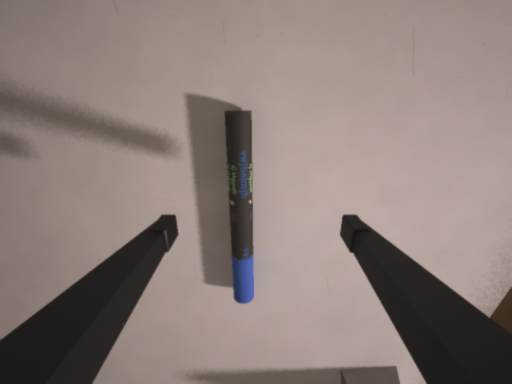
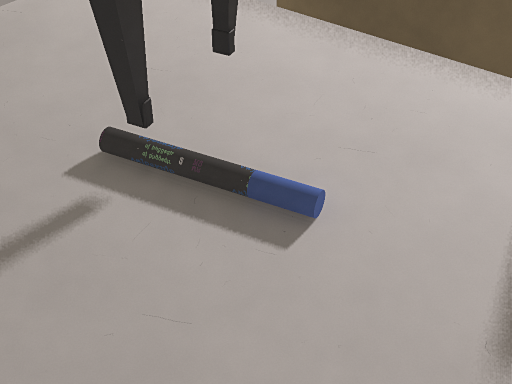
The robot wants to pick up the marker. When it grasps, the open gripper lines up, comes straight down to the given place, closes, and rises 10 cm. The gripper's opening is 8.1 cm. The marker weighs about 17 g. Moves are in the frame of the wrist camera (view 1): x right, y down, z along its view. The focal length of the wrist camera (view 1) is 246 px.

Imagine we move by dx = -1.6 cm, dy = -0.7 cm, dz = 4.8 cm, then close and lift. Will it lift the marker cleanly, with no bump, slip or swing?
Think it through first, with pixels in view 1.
Open fingertips: (176, 206) and (293, 206)
Their height above the table: 0.6 cm
Way in: clear.
The fingers overlap it by 1.0 cm from their tips.
Width at the pads: 1.5 cm
Once gripped, the pads press on it head-on.
Weight: about 17 g
Center of mass: (241, 217), 0.8 cm horizontally from the middle of where it's gripped
The pads can hold that.
Answer: Yes.

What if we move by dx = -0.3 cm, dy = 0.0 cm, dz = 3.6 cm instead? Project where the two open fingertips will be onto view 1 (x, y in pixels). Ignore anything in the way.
(189, 217) and (316, 217)

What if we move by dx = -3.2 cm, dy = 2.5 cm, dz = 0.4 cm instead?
(116, 273) and (274, 273)

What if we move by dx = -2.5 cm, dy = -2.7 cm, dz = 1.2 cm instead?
(138, 172) and (286, 172)

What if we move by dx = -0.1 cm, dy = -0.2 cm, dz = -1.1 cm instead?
(167, 222) and (346, 223)
